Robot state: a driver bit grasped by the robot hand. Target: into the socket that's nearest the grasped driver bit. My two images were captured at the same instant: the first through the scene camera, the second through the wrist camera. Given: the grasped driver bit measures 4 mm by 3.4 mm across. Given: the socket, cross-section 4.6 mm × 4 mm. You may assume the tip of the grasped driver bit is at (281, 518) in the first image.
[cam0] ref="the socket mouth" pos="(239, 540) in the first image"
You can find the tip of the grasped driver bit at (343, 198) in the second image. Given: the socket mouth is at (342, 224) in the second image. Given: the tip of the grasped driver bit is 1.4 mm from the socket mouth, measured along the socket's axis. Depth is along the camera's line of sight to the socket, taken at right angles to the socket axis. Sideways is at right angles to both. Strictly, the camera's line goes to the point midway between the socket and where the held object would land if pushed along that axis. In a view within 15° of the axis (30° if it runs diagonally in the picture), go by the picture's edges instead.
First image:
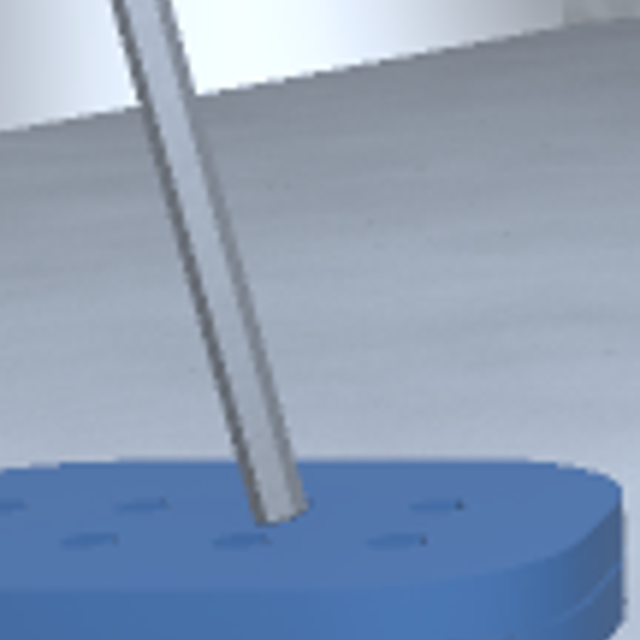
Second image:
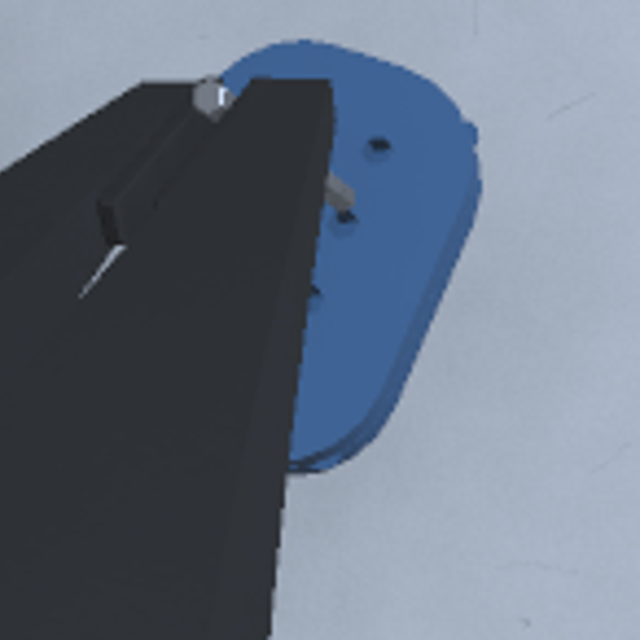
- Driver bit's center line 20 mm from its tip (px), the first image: (206, 241)
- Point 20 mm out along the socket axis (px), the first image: (217, 256)
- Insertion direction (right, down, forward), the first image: [0.07, 0.94, 0.34]
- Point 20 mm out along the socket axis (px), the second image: (306, 164)
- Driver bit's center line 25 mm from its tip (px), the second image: (286, 156)
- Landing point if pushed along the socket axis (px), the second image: (345, 202)
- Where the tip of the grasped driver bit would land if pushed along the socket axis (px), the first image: (283, 537)
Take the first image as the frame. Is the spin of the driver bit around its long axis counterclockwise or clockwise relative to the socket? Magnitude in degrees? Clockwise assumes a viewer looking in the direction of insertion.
Hard to tell from this view: somewhere between 9° counterclockwise and 46° counterclockwise. I'd look again from closer, or from another side.
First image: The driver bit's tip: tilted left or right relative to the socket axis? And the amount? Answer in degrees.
11° right
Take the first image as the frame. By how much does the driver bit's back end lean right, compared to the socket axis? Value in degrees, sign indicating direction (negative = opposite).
-11
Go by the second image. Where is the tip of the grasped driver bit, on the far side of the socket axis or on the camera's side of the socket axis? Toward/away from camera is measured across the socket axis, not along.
Far side
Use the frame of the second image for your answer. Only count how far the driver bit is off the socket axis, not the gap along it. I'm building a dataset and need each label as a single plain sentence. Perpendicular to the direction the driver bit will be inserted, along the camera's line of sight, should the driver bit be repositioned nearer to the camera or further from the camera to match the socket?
It should be repositioned nearer to the camera.
